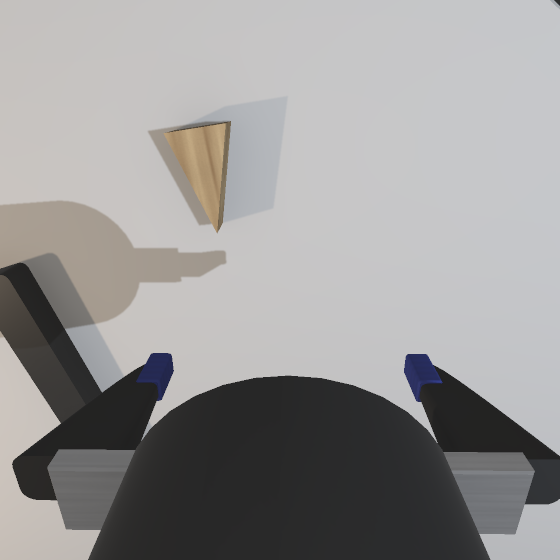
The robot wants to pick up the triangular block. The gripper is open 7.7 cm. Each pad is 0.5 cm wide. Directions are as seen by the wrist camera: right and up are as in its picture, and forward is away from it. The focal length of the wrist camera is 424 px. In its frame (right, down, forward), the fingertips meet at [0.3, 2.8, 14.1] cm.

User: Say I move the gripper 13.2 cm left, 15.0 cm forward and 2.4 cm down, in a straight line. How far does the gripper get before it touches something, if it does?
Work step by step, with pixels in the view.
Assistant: Path of the gripper's tip: [288, 362] to [91, 354]
Height above the table: 13.4 cm to 0.7 cm
After 18.1 cm, a finger hits the hammer at [34, 358].
Answer: About 18.1 cm

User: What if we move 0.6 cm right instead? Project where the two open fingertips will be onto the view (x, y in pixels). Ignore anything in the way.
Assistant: [192, 362] and [423, 363]

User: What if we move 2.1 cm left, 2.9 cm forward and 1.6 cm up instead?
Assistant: [138, 309] and [329, 309]
